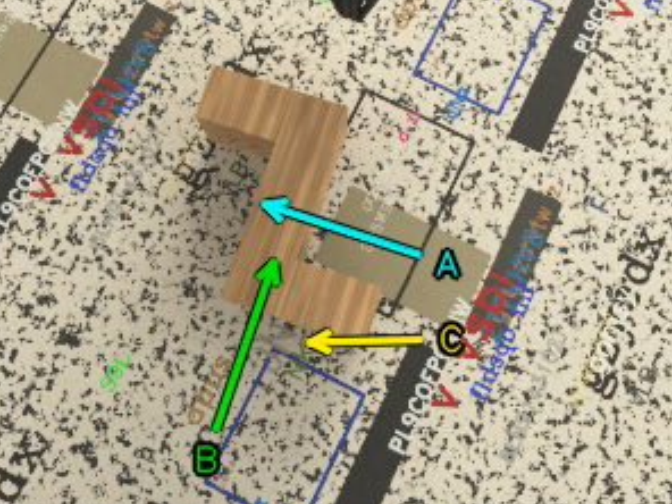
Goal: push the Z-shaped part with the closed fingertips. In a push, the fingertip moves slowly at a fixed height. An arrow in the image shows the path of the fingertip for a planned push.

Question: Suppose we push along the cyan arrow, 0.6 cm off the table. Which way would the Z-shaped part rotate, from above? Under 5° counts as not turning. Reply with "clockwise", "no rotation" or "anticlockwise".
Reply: no rotation
